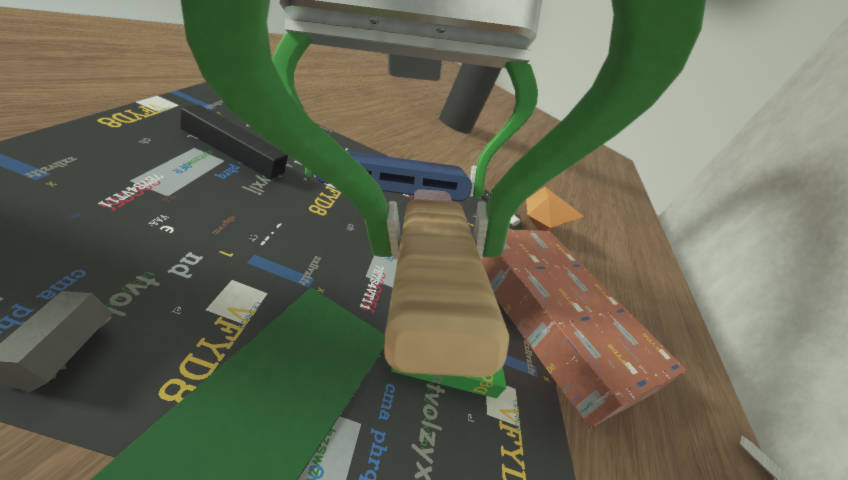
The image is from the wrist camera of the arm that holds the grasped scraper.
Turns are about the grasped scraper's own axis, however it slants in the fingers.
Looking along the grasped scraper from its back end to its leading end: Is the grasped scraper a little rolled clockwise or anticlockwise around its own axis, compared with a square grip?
Clockwise
